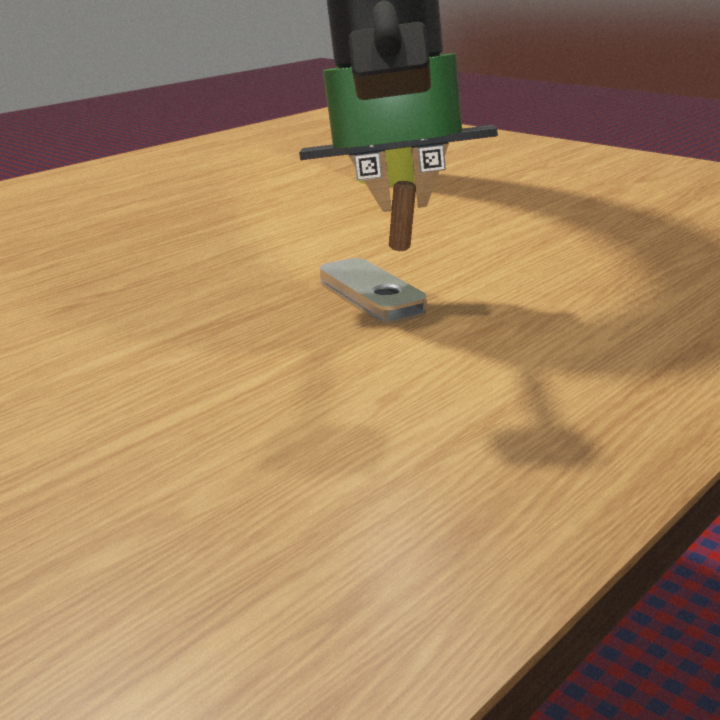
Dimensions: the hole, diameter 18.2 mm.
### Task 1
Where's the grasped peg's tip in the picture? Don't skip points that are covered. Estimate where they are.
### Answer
(399, 248)

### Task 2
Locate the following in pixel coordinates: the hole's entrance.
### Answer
(386, 289)

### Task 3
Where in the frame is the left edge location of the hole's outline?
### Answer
(373, 289)

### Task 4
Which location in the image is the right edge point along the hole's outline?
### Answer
(399, 289)

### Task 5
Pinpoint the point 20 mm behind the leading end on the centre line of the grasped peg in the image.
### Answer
(401, 221)

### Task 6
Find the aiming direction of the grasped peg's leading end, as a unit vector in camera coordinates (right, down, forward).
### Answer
[-0.06, 0.90, 0.44]

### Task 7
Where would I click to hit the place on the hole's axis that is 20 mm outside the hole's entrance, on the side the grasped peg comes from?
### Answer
(386, 262)

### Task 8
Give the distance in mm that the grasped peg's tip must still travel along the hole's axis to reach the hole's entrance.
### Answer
25 mm

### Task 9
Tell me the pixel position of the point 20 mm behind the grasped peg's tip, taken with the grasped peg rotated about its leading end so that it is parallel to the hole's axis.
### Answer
(399, 221)

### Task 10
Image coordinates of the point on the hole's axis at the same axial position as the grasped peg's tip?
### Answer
(386, 255)

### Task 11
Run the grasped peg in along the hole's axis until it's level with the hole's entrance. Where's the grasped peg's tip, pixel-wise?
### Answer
(399, 282)

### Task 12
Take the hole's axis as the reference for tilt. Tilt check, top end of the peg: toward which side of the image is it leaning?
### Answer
Right

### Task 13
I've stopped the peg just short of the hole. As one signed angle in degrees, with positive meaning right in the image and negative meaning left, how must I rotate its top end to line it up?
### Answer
-5°

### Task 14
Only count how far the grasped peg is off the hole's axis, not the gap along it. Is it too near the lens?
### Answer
No

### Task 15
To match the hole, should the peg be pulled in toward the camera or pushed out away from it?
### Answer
Pulled in

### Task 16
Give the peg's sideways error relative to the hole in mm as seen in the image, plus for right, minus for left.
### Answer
+9 mm

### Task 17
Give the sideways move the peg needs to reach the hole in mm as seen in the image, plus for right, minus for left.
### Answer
-9 mm
